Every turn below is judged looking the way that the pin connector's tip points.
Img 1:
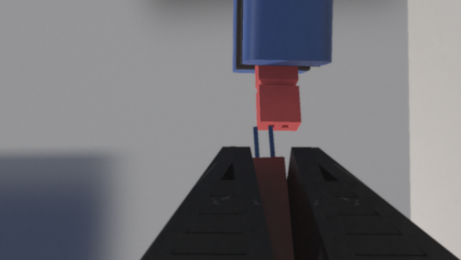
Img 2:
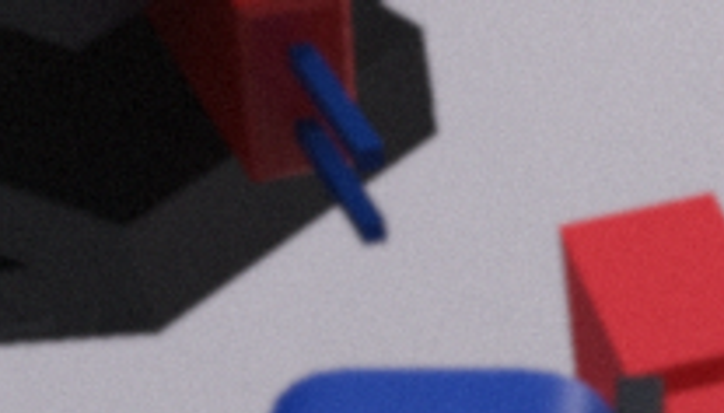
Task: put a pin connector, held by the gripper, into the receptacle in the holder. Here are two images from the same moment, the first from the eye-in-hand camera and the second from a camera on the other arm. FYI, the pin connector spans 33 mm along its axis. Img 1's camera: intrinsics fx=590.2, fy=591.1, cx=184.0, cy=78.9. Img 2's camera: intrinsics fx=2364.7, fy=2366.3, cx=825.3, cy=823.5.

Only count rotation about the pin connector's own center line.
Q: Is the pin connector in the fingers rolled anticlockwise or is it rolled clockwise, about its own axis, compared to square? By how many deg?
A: Anticlockwise, 6 degrees
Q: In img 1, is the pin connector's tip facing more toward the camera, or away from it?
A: Away
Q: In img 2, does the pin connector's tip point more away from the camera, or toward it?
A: Toward
